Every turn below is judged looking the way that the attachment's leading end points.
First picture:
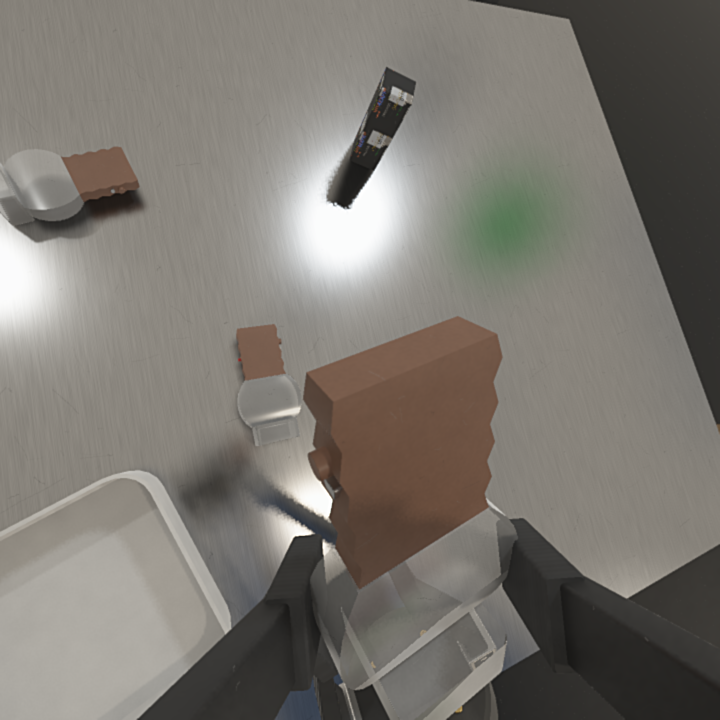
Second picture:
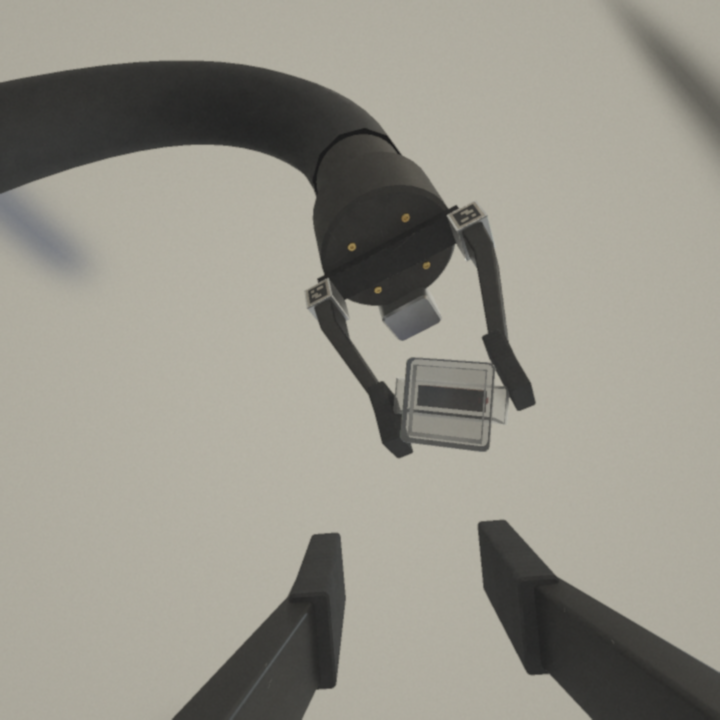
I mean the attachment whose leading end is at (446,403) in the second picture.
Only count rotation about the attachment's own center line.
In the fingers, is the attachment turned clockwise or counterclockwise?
counterclockwise
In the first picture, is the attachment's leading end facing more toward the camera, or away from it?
away
